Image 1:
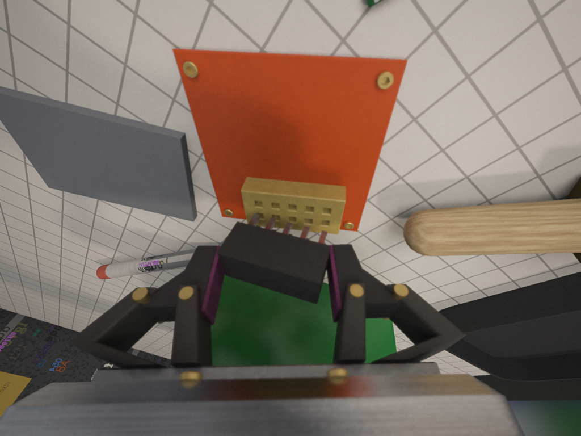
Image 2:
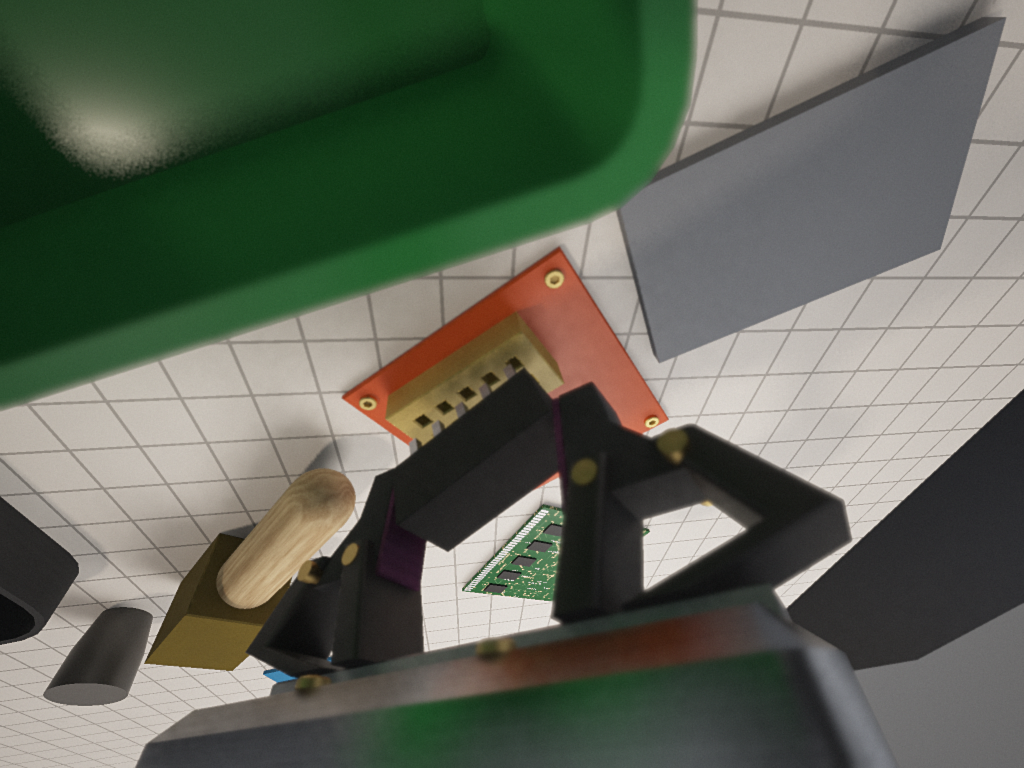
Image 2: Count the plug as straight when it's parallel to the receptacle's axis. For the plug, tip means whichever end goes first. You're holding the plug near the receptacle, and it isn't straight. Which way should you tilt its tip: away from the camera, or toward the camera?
toward

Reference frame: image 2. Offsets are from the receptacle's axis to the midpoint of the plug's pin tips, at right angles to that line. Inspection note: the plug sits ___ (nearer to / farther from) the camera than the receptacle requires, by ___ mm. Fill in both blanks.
Nearer to, 2.3 mm

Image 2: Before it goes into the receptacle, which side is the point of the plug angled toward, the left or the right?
It's angled toward the left.

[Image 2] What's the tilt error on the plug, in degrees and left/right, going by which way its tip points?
8° left

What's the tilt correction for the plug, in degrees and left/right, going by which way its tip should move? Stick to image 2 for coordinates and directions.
8° right

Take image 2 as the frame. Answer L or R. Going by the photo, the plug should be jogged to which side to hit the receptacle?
R

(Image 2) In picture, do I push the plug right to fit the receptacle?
Yes

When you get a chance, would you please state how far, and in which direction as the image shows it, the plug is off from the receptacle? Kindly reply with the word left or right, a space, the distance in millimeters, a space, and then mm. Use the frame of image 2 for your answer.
left 1.6 mm
